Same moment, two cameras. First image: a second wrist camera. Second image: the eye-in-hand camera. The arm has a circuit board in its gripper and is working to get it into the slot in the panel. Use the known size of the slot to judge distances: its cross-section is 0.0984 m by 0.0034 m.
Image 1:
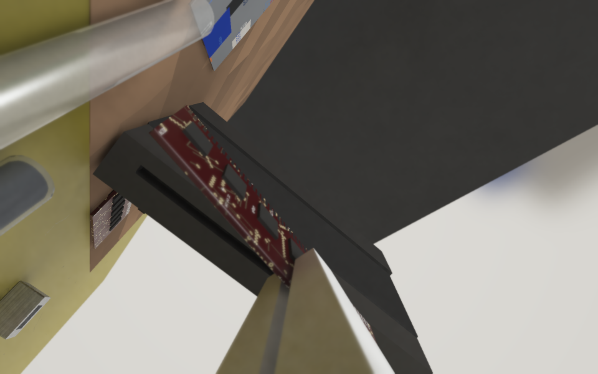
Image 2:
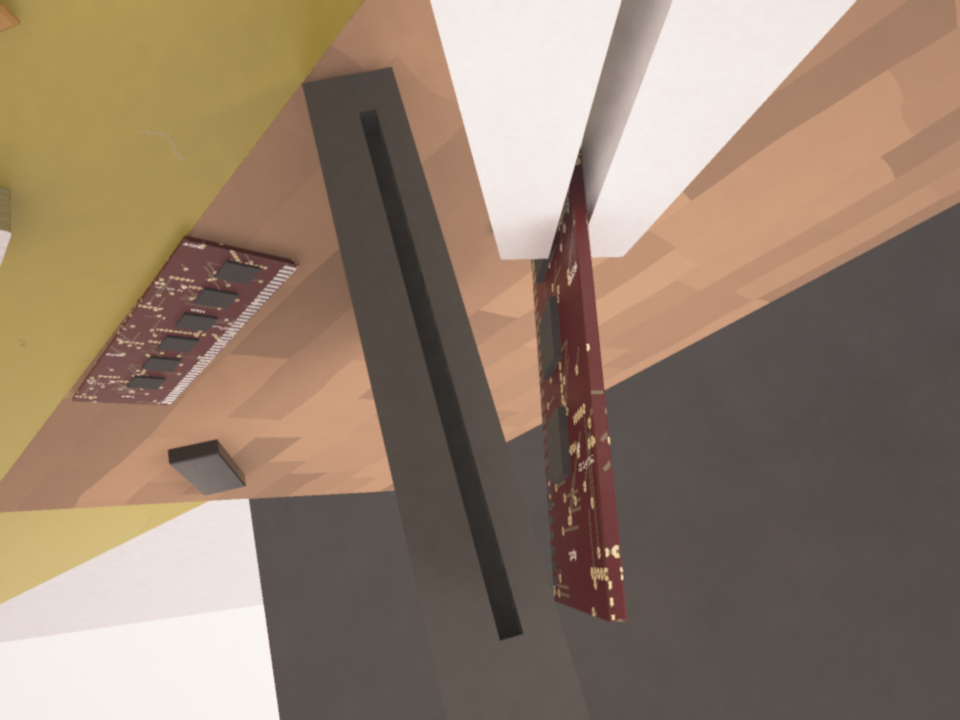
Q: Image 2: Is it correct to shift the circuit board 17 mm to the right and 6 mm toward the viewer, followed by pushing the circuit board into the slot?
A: No. That move goes the wrong way. Tilt the circuit board's back end 5.9 deg away from the viewer, pivoting on its leading end. Twist it 13.2 deg anticlockwise, as seen from its back end. Shift the circuit board 17 mm to the left and 6 mm toward the viewer. Then push it straight in.
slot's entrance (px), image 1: (255, 258)
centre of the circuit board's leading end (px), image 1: (288, 230)
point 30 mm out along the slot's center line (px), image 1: (243, 308)
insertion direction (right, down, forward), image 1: [0.00, -0.27, 0.96]
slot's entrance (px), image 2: (427, 329)
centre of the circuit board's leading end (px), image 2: (537, 276)
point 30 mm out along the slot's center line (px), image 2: (415, 222)
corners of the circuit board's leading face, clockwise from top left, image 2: (516, 42), (524, 42), (564, 581), (552, 581)
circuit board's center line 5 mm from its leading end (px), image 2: (541, 262)
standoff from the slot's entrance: 9 mm
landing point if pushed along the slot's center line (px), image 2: (531, 302)
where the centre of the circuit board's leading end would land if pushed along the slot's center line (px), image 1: (288, 220)
